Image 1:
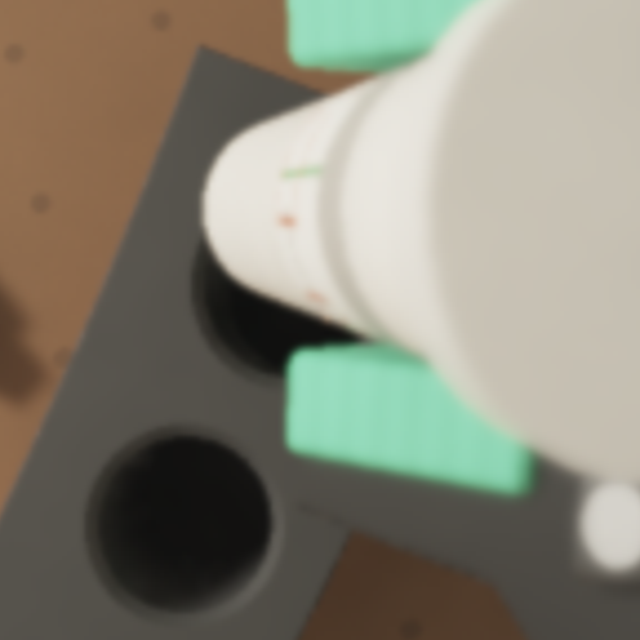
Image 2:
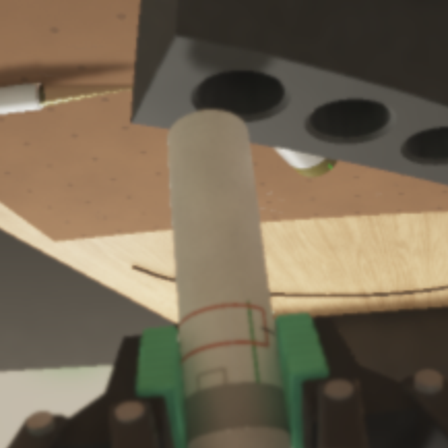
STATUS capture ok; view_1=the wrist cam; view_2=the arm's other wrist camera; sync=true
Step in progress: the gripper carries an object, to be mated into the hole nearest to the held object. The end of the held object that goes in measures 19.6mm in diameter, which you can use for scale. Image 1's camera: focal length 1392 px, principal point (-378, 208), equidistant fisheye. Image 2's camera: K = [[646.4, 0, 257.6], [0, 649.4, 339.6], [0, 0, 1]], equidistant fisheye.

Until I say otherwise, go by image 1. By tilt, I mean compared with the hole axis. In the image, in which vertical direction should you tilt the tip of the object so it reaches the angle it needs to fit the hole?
Down
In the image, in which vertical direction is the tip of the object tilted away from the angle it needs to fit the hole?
Up
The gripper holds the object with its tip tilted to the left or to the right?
The tip is tilted to the left.
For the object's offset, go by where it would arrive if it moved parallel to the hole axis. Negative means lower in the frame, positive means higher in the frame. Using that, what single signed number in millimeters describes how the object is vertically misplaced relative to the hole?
+8.1 mm
